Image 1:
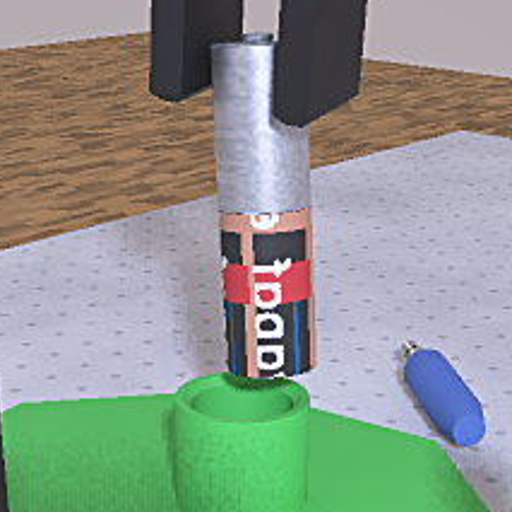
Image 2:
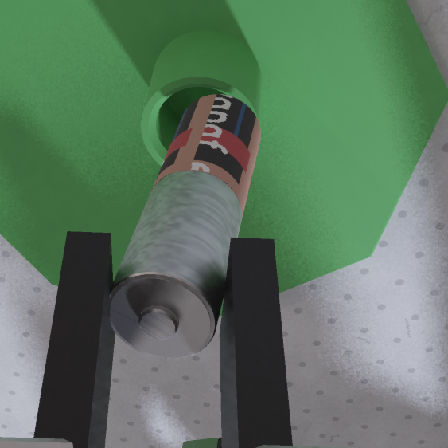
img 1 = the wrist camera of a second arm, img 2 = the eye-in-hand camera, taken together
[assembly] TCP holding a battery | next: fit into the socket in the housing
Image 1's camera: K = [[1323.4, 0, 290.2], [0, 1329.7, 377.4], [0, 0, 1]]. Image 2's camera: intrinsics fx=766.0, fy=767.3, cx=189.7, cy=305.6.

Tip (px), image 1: x=271, y=367
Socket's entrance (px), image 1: x=242, y=396
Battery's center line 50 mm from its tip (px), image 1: x=257, y=41
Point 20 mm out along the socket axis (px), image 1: x=242, y=275
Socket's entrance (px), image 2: x=200, y=131
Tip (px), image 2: x=220, y=132
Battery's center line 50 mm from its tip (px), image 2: x=159, y=319
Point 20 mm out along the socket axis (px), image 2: x=190, y=198
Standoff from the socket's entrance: 4.4 mm
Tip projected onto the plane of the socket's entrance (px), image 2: x=221, y=118
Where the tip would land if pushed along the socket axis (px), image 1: x=271, y=393
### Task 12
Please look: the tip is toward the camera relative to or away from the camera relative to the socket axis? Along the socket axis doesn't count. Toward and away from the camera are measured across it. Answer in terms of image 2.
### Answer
Toward
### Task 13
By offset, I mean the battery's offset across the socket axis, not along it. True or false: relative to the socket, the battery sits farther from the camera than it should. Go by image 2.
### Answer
False
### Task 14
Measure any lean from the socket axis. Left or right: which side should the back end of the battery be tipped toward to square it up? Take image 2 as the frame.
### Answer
Right
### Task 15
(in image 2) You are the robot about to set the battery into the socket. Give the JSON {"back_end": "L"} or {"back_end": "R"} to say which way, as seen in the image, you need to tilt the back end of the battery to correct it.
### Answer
{"back_end": "R"}
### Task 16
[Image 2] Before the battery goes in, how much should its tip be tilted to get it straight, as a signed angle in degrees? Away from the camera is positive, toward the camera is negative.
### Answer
-4°
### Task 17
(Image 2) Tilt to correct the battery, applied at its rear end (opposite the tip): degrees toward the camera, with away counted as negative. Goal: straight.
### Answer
-4°
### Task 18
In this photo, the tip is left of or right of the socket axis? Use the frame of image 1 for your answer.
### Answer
Right
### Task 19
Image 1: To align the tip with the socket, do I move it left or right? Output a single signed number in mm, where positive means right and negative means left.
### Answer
-4.7
